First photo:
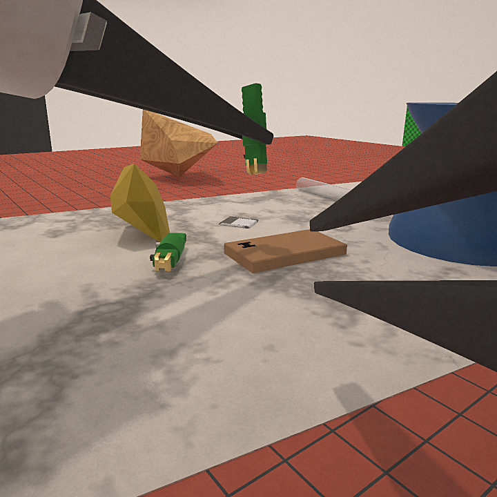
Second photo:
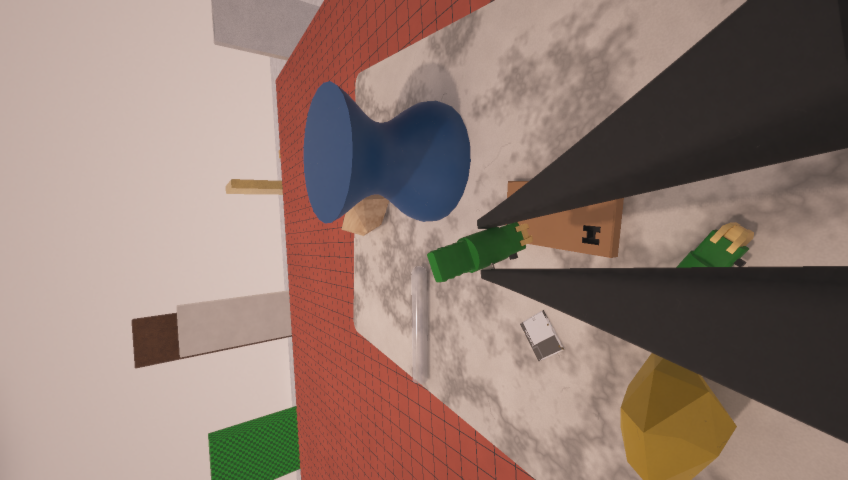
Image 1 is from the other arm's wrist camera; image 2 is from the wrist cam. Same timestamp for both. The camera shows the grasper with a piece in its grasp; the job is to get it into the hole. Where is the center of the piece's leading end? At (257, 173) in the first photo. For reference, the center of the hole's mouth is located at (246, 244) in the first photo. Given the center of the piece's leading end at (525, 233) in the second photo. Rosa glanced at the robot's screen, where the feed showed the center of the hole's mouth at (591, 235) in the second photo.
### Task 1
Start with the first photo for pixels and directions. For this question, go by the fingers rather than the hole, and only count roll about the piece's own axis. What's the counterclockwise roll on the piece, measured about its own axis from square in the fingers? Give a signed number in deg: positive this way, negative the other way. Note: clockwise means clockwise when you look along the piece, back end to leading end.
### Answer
+5
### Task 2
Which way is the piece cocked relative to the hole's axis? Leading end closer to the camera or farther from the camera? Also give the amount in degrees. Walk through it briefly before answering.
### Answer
If it were straight, the piece would be seen about 80° from end-on
It's seen about 92° from end-on
Its back end leans 92 - 80 = 12° farther from the camera, so its leading end points closer to the camera
=> Closer, 12 degrees
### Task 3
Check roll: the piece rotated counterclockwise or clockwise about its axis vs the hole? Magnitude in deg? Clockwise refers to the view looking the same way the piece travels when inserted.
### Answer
Counterclockwise, 18 degrees
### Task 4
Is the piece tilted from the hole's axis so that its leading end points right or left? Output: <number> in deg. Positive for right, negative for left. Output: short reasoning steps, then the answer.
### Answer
Leading end at (257, 173)
30 mm back along its center line: (253, 118)
If it were straight, that would be at (258, 117)
The difference has a component of 4.7 px left
At about 1.86 px/mm, that's 4.7 / 1.86 = 2.5 mm
Its back end leans asin(2.5 / 30) = 5° that way, so its leading end points right
=> +5
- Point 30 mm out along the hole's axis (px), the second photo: (552, 238)
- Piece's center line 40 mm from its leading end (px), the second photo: (450, 261)
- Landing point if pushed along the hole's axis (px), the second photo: (581, 229)
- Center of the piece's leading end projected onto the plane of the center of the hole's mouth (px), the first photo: (255, 244)
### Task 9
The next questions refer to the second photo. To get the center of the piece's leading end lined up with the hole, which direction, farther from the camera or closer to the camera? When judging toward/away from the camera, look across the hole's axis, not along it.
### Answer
Closer
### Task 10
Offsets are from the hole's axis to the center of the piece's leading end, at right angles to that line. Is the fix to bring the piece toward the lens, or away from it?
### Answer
Toward the lens, 4.4 mm.
